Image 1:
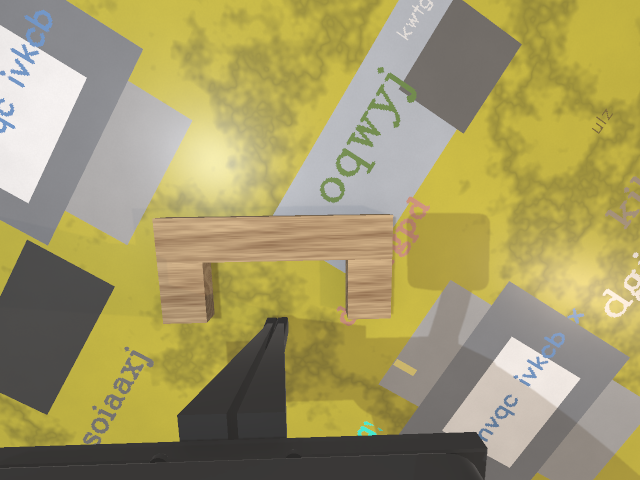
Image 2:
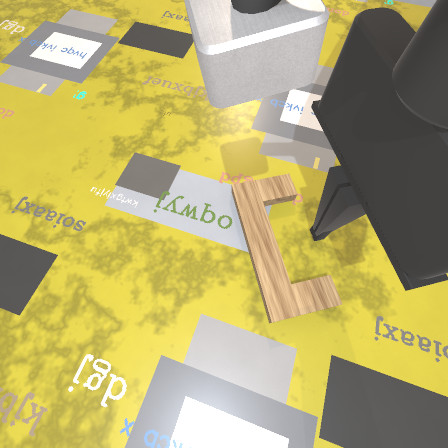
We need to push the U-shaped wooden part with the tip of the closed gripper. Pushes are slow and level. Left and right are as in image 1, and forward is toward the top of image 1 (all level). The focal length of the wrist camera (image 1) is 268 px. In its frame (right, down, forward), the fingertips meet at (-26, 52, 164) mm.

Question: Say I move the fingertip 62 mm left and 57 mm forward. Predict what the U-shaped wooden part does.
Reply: It slides, and turns clockwise by about 15° (seen from above).
